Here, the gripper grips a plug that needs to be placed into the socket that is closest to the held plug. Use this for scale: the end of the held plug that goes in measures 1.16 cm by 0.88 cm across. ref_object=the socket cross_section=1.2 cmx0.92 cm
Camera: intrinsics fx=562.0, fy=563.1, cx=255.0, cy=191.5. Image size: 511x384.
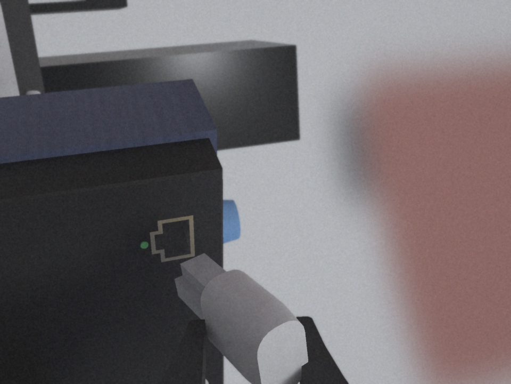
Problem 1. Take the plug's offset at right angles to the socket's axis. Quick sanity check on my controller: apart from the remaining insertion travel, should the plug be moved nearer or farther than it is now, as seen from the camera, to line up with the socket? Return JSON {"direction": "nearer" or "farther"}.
{"direction": "nearer"}
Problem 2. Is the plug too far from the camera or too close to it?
Too far from the camera, by 1.5 mm.
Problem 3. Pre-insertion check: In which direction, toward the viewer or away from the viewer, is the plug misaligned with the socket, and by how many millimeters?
Away from the viewer, 1.5 mm
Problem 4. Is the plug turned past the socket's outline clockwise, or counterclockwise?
counterclockwise
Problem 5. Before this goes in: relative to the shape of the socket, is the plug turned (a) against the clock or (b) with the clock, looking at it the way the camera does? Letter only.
a
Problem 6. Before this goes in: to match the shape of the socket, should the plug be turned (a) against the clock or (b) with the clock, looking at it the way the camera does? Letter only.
b
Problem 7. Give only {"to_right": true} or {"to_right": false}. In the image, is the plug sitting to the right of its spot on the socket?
{"to_right": true}
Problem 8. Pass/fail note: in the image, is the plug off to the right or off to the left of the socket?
Off to the right
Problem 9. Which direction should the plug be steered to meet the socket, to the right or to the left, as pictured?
It should be steered to the left.
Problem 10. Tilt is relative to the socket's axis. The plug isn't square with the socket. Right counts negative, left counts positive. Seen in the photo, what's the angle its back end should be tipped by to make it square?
18°
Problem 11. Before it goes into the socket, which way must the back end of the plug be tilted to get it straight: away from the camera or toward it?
The back end must be tilted 11° away from the camera.
